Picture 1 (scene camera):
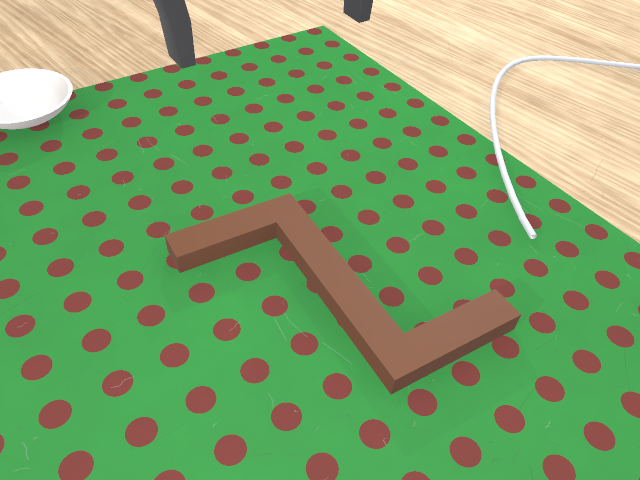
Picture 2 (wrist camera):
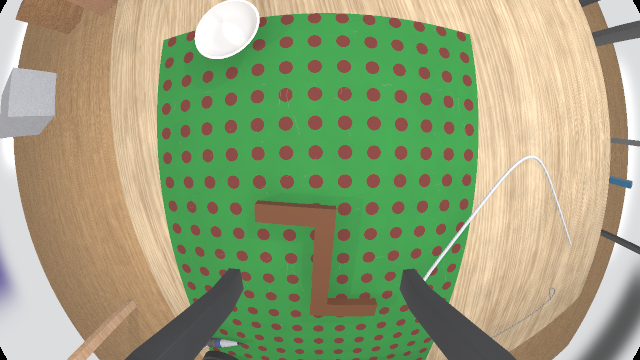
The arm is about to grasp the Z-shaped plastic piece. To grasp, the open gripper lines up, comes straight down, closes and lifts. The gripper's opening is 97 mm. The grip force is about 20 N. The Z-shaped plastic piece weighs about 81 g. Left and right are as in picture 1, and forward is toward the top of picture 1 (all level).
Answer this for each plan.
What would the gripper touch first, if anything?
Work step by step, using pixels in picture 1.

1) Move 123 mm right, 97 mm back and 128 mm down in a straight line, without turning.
Path of the gripper's tip: (275, 36) to (484, 341)
Height above the table: 134 mm to 6 mm
After 190 mm, a finger hits the Z-shaped plastic piece at (388, 360).
Answer: The Z-shaped plastic piece
